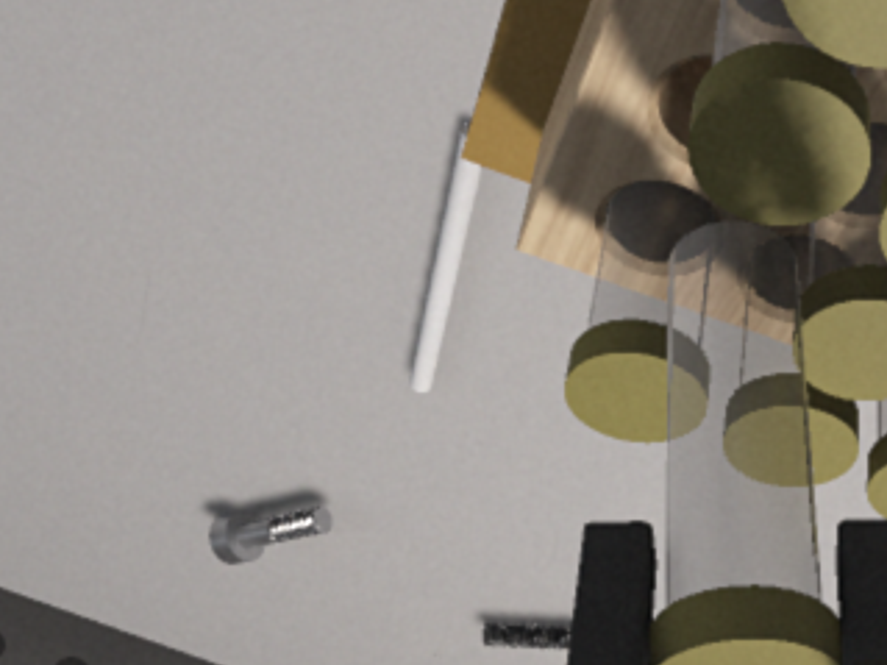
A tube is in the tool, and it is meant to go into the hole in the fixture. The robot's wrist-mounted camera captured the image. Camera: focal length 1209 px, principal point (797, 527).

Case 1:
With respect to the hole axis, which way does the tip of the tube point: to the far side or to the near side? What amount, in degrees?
Far side, 1°
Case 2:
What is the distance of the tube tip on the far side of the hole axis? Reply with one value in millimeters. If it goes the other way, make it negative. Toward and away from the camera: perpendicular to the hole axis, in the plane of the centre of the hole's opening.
2.1
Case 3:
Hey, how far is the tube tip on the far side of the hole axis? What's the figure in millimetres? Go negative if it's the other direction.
2.1
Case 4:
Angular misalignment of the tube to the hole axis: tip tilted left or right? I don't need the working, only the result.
Left
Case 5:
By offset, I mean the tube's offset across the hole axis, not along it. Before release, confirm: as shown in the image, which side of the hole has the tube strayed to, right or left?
Right
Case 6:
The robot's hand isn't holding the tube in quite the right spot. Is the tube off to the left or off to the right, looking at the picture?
It's off to the right.
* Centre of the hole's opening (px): (718, 116)
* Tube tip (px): (732, 265)
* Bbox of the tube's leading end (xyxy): [674, 220, 790, 305]
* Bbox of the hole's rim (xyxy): [657, 63, 779, 164]
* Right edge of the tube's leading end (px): (790, 268)
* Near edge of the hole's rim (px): (723, 64)
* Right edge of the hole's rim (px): (779, 124)
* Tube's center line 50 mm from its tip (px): (742, 568)
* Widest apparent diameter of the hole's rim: 123 px
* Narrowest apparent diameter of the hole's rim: 100 px
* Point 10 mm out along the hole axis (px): (713, 161)
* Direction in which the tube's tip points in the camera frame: [-0.05, -0.83, 0.55]
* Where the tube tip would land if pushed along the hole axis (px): (745, 131)
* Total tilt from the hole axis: 5°
